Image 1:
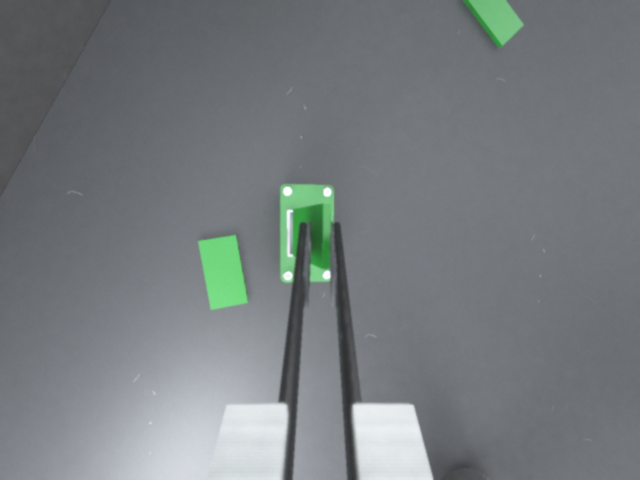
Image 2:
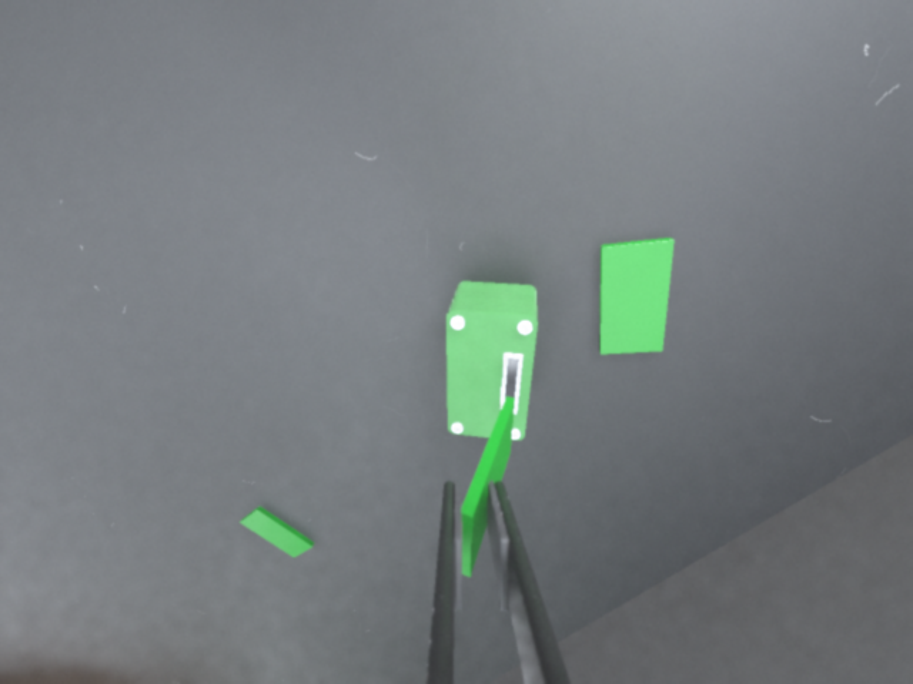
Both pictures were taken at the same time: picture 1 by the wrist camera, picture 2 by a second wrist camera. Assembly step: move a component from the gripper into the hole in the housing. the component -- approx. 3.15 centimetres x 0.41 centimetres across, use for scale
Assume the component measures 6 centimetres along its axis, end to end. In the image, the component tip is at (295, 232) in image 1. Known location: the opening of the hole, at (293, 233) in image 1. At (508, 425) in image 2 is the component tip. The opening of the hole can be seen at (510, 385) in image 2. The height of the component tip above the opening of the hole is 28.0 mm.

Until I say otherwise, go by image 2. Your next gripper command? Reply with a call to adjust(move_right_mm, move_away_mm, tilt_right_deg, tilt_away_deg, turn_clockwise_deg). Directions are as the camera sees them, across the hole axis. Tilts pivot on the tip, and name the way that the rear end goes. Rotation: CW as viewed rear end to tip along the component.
adjust(0.1, -0.9, 11, 1, 0)
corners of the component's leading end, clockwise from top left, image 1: (292, 209), (298, 209), (298, 255), (292, 255)
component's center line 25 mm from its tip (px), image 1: (305, 233)
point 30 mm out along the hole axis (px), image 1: (295, 234)
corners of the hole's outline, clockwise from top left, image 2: (507, 357), (519, 358), (514, 411), (503, 410)
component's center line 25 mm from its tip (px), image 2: (493, 466)
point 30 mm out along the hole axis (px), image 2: (508, 427)
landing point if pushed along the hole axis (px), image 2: (510, 387)
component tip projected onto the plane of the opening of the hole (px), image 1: (293, 232)
